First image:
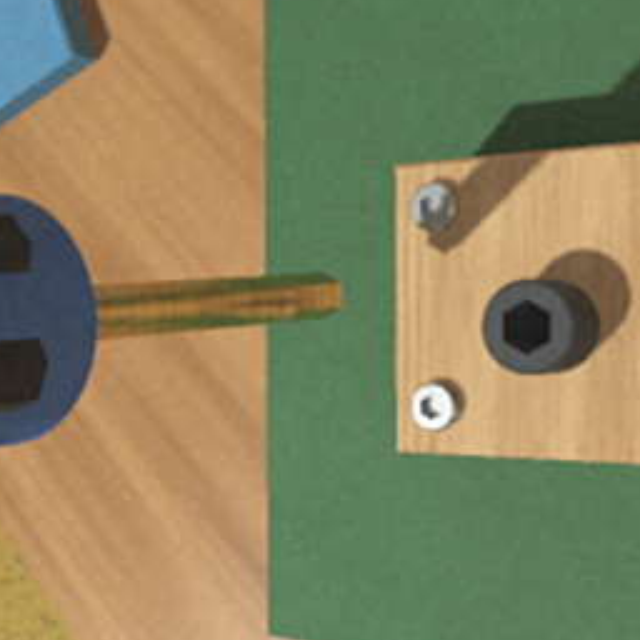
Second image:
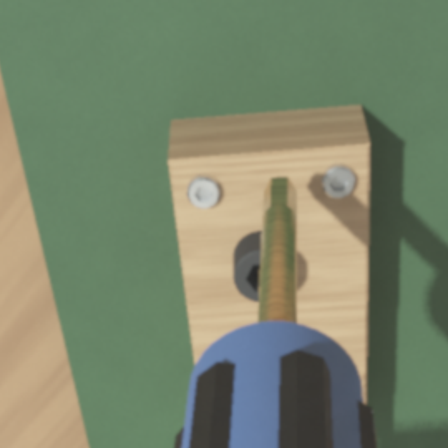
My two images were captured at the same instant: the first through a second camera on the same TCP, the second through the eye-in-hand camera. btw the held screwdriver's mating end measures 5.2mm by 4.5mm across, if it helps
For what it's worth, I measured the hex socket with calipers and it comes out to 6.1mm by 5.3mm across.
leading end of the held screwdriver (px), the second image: (280, 189)
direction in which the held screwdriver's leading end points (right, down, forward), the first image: [0.66, -0.07, 0.75]
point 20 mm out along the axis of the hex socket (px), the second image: (266, 341)
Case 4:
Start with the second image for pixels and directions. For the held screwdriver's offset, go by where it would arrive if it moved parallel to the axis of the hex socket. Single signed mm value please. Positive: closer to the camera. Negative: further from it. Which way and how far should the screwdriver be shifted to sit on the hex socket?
-19.6
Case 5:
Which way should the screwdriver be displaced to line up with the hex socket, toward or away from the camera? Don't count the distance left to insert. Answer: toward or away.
away
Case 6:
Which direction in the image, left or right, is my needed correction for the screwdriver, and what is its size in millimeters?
Left, 4.0 mm
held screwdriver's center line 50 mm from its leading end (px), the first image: (29, 317)
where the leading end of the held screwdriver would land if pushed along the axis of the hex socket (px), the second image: (278, 167)
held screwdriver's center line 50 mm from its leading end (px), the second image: (275, 377)
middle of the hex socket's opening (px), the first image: (526, 327)
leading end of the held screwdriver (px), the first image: (324, 295)
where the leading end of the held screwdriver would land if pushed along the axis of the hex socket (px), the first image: (359, 296)
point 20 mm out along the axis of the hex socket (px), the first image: (443, 327)
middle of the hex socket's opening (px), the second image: (262, 277)
